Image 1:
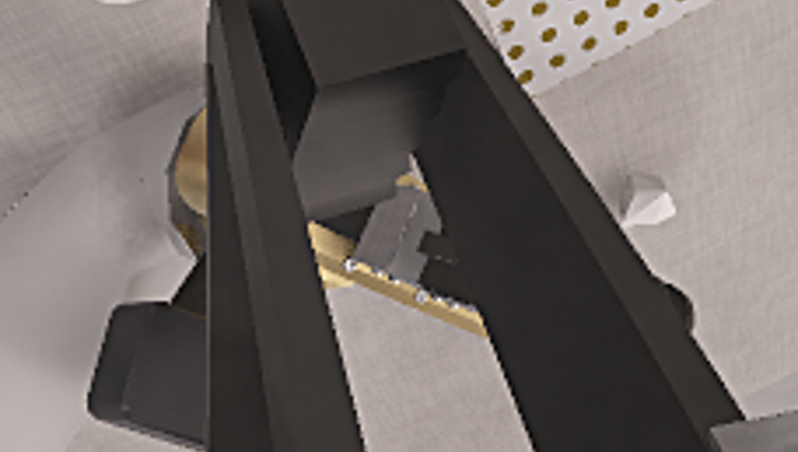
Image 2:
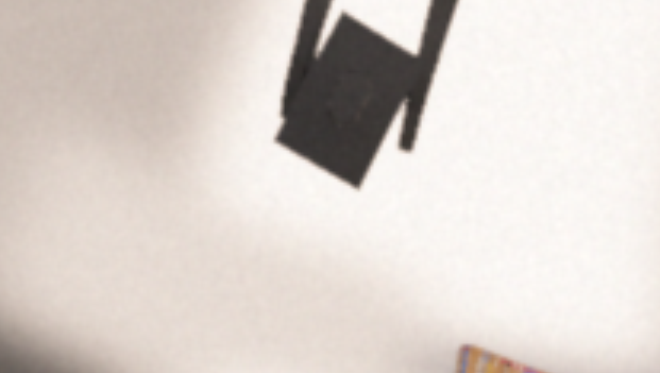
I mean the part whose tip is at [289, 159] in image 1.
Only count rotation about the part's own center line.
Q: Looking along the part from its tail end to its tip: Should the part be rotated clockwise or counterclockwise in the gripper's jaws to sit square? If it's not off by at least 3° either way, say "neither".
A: clockwise
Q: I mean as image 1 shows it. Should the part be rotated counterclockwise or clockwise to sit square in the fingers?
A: clockwise
